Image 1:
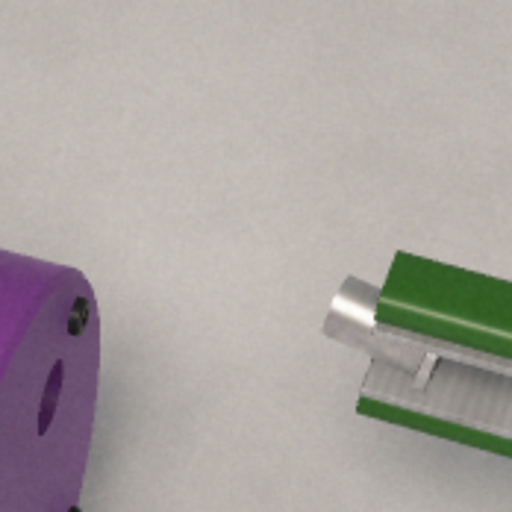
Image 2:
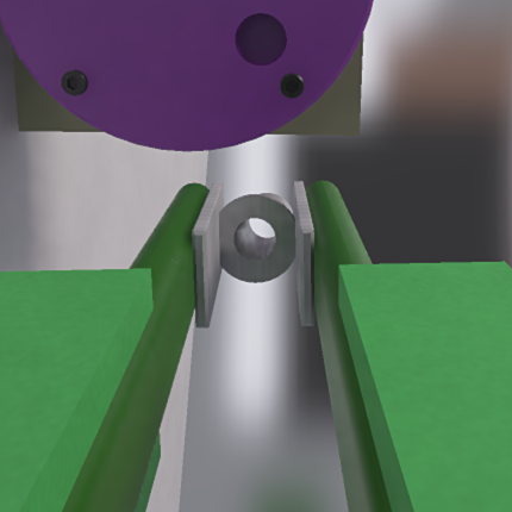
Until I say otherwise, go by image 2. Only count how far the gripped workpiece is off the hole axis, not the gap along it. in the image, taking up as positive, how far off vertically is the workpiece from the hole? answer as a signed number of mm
-35.7 mm
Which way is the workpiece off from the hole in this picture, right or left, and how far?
Right, 2.1 mm
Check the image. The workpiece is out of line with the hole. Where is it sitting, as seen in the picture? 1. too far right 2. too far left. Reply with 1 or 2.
1
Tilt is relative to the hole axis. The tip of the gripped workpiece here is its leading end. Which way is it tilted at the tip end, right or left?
right
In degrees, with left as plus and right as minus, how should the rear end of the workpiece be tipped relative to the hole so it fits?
-4.8°
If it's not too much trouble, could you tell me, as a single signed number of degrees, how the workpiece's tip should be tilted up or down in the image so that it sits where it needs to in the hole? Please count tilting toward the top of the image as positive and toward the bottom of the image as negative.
+9.4°
